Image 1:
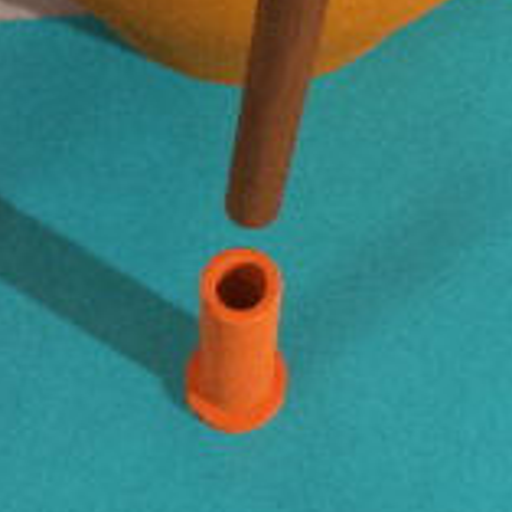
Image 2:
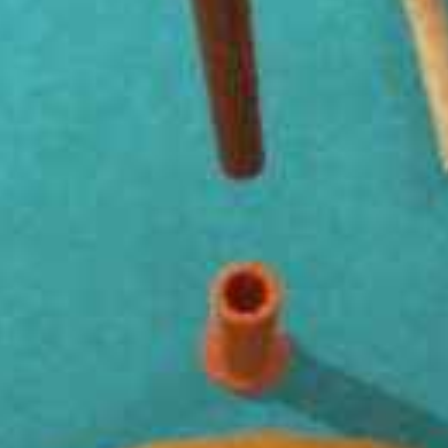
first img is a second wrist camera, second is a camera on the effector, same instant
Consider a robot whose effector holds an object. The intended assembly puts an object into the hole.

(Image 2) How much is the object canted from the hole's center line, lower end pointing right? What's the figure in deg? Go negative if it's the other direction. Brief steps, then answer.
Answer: Lower end at [241, 159]
30 mm back along its center line: [224, 32]
If it were straight, that would be at [243, 33]
The difference has a component of 18.8 px left
At about 10.35 px/mm, that's 18.8 / 10.35 = 1.8 mm
Its back end leans asin(1.8 / 30) = 3° that way, so its lower end points right
=> 3
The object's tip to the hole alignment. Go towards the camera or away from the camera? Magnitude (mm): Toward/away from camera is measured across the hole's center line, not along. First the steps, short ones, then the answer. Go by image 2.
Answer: Image 2: lower end at [241, 159], hole at [246, 292]
Image 1: lower end at [252, 203], hole at [240, 283]
Let g be the gap along the axis, d the offset away from image 2's camera, and s the offset to the right in image 2
s ≈ -0.9 mm
In image 2 it looks 15.8 mm out along the axis: 0.3 g + 0.95 d + 0.01 s = 15.8
In image 1 it looks 7.7 mm out along the axis: 0.39 g - 0.92 d + 0.03 s = 7.7
Solving: g = 33.9 mm, d = 6.0 mm
=> 6.0 mm towards
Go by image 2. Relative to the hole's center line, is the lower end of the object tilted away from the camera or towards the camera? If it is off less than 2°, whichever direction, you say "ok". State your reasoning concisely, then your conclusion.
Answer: Lower end at [241, 159]
30 mm back along its center line: [224, 32]
If it were straight, that would be at [243, 33]
The difference has a component of 1.7 px away from the camera
At about 8.94 px/mm, that's 1.7 / 8.94 = 0.2 mm
Its back end leans asin(0.2 / 30) = 0° that way
=> ok
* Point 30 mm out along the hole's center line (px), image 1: [246, 165]
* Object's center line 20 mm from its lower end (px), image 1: [272, 103]
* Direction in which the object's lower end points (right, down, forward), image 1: [-0.14, 0.59, 0.79]
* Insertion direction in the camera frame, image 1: [-0.08, 0.60, 0.79]
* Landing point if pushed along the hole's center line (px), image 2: [240, 253]
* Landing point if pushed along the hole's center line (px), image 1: [244, 332]
